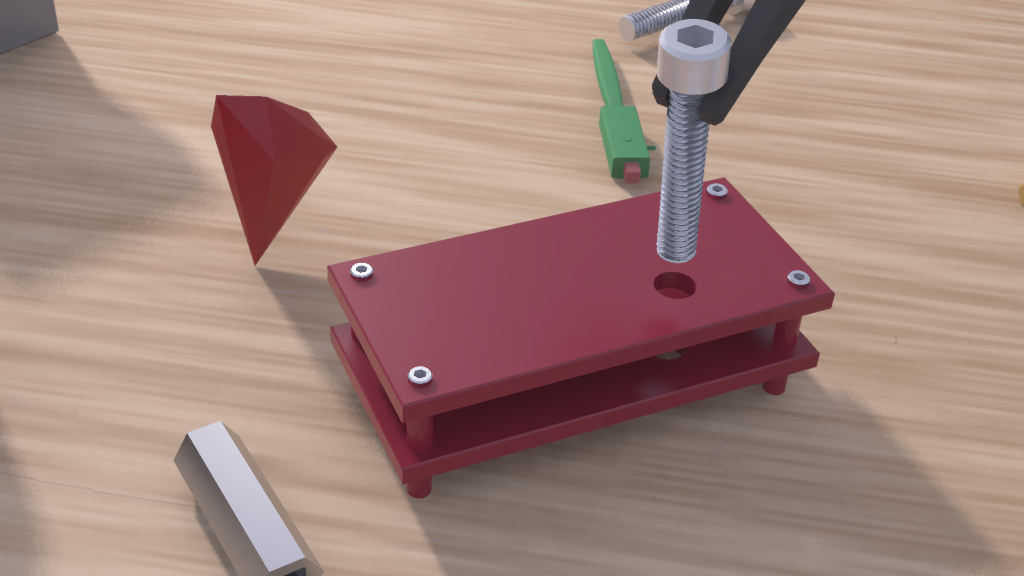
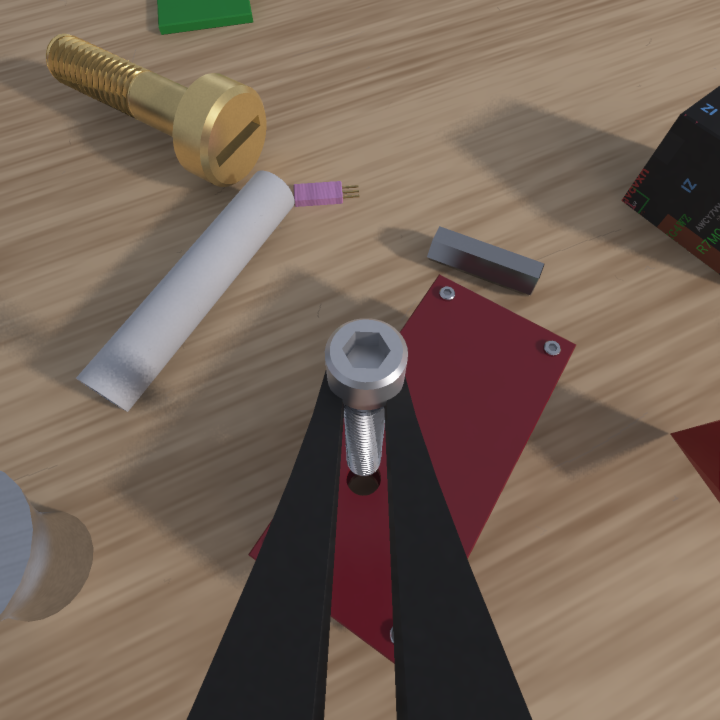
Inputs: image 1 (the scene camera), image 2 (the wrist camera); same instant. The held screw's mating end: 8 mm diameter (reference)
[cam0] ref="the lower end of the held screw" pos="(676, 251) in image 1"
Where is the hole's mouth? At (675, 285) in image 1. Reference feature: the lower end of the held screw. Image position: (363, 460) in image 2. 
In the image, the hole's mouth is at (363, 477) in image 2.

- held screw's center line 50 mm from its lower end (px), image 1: (695, 36)
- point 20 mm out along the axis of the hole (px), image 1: (687, 204)
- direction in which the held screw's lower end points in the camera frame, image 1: [0.02, 0.72, 0.69]
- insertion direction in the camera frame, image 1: [-0.05, 0.78, 0.63]
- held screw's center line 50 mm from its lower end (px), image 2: (366, 349)
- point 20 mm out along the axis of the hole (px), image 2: (363, 460)
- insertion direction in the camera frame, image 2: [0.01, 0.42, 0.91]
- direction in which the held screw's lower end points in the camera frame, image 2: [0.01, 0.52, 0.86]
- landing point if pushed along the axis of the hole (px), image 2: (363, 469)
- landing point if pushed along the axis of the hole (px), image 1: (670, 290)
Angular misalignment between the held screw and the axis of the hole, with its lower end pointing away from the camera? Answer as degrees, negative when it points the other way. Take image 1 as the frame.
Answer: 6
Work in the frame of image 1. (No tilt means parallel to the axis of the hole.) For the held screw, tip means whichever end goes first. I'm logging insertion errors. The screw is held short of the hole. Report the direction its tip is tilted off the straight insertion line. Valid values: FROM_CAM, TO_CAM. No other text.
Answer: FROM_CAM
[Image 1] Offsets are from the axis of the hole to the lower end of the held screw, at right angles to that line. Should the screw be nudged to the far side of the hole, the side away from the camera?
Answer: Yes
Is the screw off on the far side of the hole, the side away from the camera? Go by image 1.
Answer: No
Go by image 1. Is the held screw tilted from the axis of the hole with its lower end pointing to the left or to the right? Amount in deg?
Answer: right, 3°
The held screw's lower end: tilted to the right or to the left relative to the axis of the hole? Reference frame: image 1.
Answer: right
